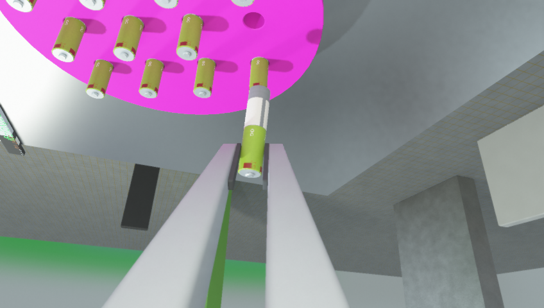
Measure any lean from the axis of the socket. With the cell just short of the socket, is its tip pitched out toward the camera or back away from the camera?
Out toward the camera

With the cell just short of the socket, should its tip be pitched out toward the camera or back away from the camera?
Back away from the camera

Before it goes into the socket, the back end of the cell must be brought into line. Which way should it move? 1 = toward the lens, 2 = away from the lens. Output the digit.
1

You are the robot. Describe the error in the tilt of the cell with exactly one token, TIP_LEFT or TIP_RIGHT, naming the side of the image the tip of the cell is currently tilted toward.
TIP_RIGHT

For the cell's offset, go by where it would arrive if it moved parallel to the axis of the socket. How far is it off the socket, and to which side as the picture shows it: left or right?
5.6 mm to the right

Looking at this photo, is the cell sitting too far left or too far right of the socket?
It's sitting too far right.

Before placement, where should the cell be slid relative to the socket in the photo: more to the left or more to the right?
It should be slid more to the left.

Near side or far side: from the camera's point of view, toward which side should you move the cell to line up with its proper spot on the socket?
Near side

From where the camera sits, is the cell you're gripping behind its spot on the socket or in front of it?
Behind

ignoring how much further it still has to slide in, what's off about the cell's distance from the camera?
it's too far
